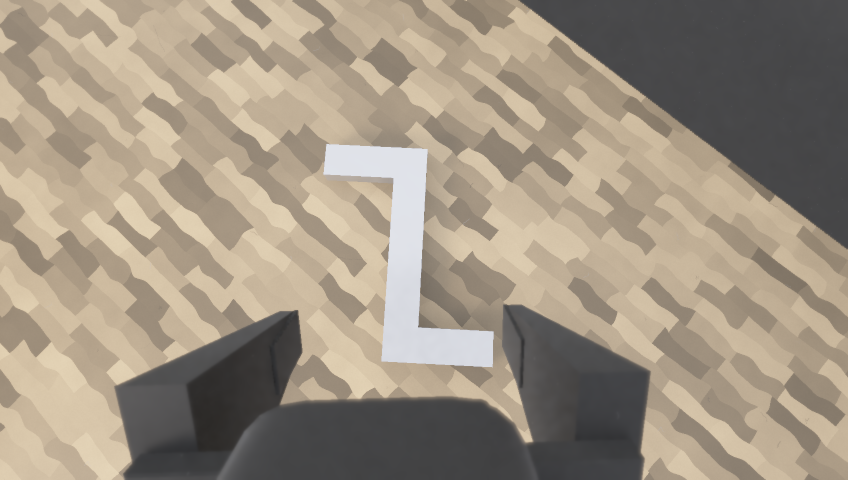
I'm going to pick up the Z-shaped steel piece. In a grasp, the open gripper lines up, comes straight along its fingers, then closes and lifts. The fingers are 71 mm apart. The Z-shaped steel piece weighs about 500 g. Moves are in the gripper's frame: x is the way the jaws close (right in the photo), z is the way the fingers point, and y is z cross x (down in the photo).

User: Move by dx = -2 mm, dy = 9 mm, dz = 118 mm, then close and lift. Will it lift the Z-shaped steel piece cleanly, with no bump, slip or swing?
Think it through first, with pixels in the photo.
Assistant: Open fingertips: (350, 258) and (463, 255)
Their height above the table: 24 mm
Way in: clear.
Between the pads: nothing. They close 9 mm short of it.
Answer: No.

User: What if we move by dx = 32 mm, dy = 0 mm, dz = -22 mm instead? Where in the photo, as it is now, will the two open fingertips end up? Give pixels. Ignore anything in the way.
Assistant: (385, 362) and (620, 356)

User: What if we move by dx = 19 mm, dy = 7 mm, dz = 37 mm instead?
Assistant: (368, 307) and (529, 302)
